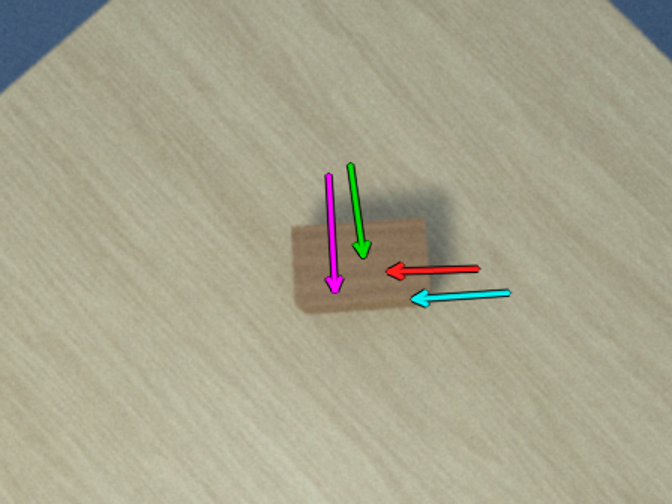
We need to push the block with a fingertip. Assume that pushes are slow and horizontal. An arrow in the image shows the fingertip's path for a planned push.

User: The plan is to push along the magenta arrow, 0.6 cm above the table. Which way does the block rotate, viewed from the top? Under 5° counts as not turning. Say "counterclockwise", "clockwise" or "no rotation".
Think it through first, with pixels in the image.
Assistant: The push goes from [328, 175] to [335, 290].
In the image, it goes mostly down.
The center of mass is at [363, 268]. Projected to the push's height, it's at [365, 272].
The push's line passes left of the center of mass.
Pushing down, left of the center of mass, turns it counterclockwise.
Answer: counterclockwise
